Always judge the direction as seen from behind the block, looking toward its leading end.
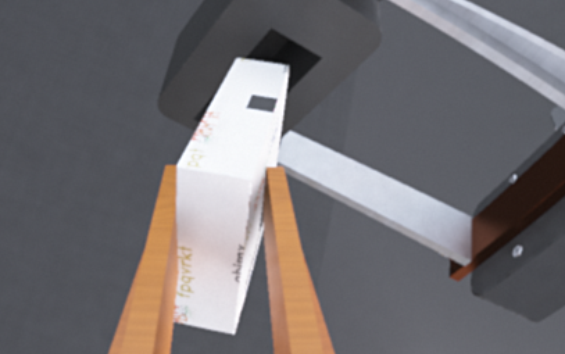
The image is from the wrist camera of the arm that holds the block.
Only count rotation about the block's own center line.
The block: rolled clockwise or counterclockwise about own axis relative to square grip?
clockwise

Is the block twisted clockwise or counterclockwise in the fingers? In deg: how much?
3° clockwise
